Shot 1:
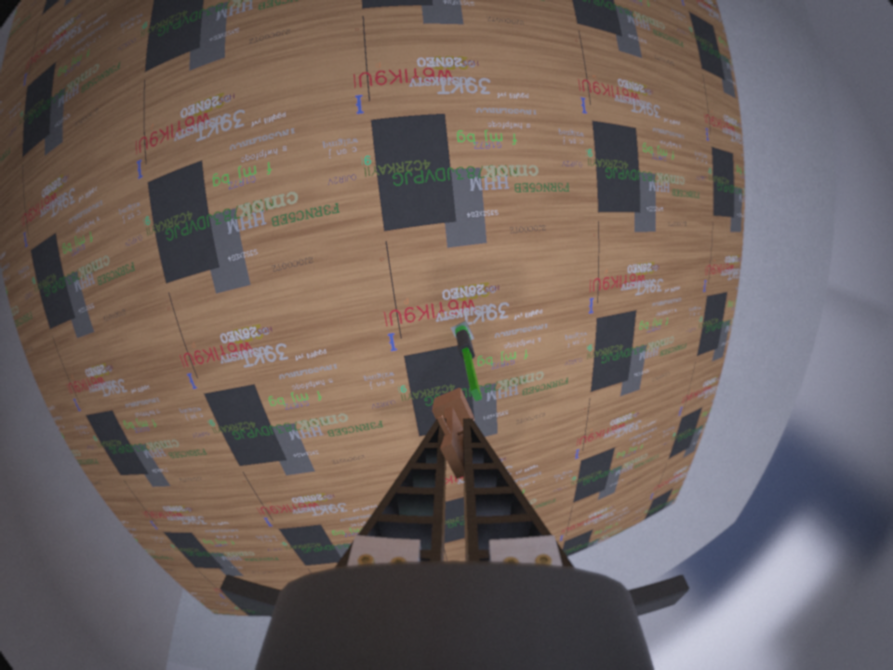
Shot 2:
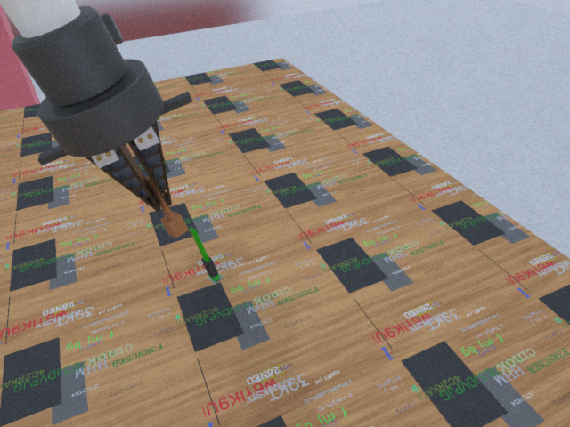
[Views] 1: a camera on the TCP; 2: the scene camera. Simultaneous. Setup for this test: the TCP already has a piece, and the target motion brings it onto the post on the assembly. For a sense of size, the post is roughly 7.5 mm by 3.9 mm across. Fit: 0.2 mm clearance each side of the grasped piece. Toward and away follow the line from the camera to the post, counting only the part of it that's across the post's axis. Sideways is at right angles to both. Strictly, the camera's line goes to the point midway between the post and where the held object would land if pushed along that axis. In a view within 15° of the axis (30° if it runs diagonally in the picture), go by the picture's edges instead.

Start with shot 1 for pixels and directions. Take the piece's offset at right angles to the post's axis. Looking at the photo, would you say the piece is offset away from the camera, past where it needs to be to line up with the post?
Yes
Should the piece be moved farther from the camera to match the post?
No
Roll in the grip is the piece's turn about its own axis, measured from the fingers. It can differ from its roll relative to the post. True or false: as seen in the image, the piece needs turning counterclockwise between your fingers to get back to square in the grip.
False
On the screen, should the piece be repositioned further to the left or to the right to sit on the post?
It should be repositioned further to the right.
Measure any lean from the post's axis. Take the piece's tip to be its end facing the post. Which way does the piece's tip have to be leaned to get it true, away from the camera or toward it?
Toward
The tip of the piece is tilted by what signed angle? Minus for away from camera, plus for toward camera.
-20°
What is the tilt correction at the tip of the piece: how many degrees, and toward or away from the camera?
20° toward the camera
